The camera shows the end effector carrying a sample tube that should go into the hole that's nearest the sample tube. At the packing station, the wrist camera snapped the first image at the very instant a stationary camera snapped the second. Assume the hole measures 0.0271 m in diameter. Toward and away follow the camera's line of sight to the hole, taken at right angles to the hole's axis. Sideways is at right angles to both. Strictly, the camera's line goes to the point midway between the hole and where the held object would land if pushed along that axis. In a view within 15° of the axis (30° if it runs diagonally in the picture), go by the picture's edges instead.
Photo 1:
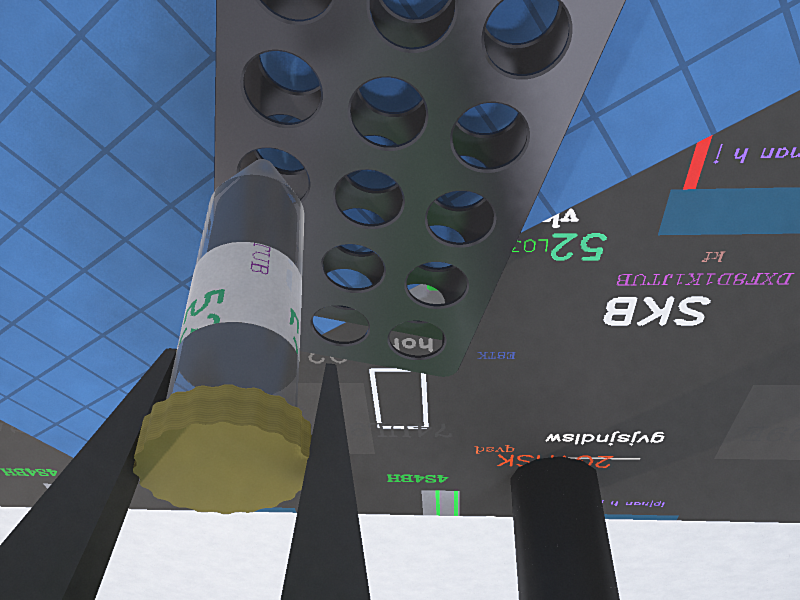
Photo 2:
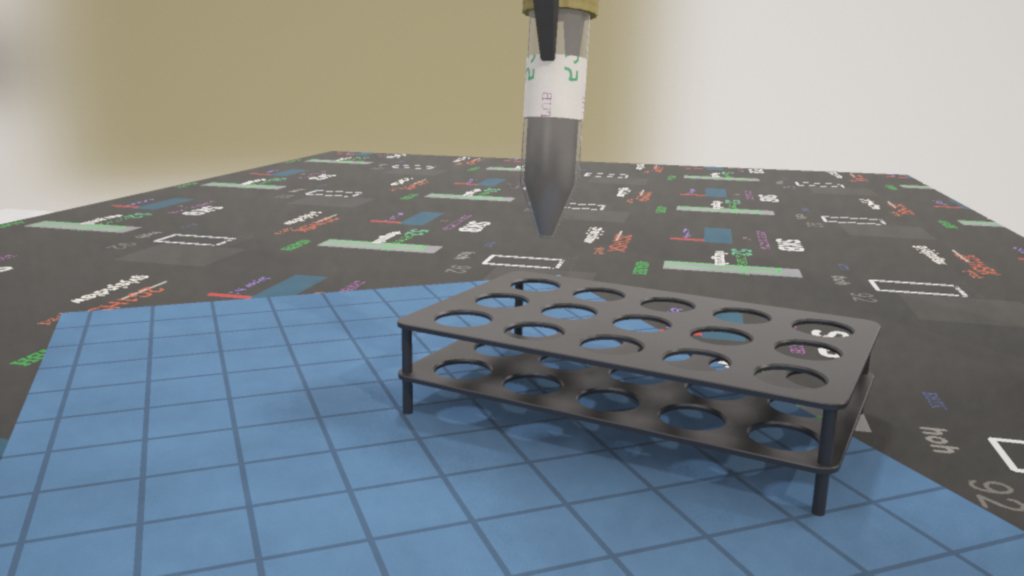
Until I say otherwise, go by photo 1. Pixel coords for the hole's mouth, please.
(281, 90)

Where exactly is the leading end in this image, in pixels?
(263, 168)

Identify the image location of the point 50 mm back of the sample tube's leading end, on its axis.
(249, 278)

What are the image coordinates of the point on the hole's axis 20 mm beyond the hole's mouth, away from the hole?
(270, 119)

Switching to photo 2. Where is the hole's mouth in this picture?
(534, 330)

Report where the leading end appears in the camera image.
(545, 237)

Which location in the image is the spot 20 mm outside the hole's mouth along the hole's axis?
(535, 288)

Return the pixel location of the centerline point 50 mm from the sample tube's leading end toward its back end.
(552, 123)

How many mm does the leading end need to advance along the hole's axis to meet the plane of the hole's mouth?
43 mm

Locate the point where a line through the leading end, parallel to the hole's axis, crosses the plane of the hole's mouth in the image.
(543, 330)

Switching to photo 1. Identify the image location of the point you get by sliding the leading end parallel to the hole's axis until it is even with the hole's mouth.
(288, 101)

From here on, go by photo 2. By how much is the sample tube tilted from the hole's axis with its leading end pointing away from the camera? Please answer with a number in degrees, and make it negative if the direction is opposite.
-8

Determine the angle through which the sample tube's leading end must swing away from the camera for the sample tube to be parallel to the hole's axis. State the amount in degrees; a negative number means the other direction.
8

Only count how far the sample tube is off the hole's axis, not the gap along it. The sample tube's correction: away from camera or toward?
Toward the camera.

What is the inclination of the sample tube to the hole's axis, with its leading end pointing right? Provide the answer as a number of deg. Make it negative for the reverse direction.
-2

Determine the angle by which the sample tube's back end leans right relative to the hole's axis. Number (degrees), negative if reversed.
2
